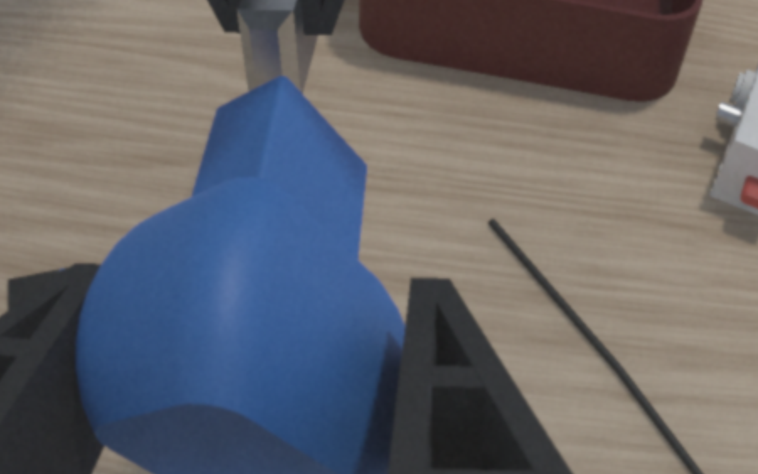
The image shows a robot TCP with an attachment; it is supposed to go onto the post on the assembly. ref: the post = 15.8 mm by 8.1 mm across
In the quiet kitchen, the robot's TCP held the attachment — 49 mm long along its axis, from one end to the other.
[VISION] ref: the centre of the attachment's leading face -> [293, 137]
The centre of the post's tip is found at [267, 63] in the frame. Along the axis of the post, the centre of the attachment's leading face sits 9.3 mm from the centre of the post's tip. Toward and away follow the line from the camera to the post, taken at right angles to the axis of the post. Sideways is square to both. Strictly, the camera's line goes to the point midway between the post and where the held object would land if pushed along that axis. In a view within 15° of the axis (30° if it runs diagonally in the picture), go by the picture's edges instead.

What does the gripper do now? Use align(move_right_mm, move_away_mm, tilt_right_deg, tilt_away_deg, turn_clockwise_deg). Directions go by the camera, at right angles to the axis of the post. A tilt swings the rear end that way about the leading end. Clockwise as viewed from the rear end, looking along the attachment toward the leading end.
align(-6.4, -3.8, -2, -2, 32)

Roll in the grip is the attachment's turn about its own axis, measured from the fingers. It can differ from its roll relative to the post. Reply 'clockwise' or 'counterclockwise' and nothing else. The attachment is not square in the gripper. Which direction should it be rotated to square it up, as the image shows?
clockwise

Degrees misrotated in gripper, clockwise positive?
-30°

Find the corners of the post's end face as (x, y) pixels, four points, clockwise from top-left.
[249, 29], [277, 30], [284, 96], [257, 95]

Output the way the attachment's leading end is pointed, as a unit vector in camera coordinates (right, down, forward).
[0.00, -0.70, 0.71]

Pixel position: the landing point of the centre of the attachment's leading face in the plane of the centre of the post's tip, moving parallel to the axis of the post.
[303, 96]

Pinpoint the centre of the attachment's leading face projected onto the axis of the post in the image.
[254, 104]

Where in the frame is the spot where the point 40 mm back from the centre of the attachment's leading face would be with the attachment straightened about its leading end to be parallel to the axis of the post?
[236, 385]
